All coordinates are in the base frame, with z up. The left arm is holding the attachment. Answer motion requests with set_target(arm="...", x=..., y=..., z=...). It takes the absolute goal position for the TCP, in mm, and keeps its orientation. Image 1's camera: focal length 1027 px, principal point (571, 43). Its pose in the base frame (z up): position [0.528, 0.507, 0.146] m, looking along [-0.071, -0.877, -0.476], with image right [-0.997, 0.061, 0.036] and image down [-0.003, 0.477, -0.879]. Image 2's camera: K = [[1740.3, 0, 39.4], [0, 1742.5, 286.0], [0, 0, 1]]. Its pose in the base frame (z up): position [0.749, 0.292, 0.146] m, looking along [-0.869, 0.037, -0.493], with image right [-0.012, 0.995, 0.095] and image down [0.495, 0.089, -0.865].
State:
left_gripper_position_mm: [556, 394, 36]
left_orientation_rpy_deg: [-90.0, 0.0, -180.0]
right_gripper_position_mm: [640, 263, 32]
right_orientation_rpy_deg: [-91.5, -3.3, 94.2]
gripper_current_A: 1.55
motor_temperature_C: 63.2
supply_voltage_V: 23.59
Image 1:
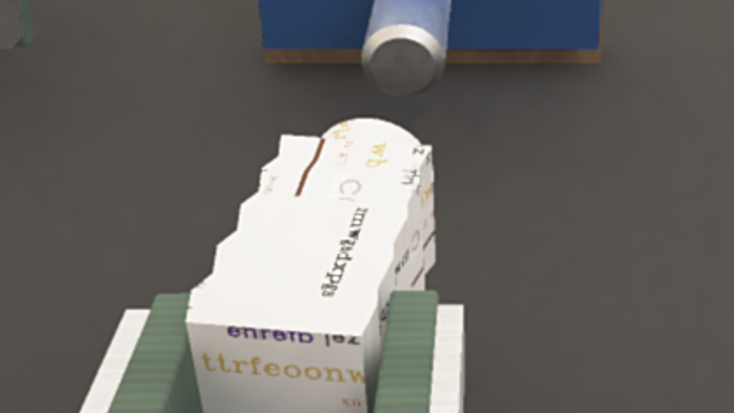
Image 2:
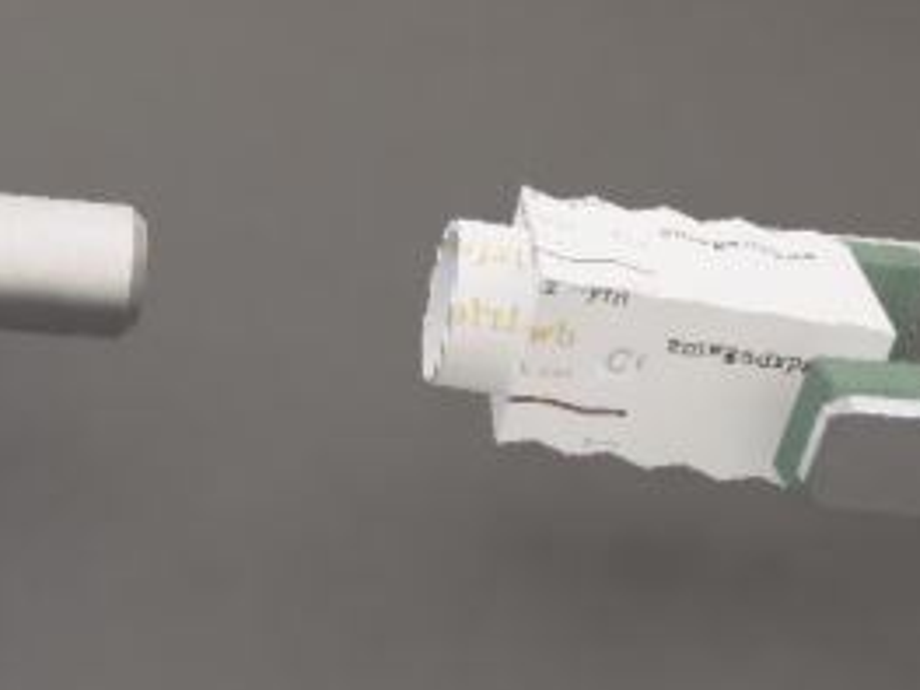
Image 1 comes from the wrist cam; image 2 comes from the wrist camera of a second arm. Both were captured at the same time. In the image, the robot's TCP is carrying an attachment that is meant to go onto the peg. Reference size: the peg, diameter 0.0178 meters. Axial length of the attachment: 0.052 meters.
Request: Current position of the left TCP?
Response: [556, 394, 36]
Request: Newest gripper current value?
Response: 1.55 A
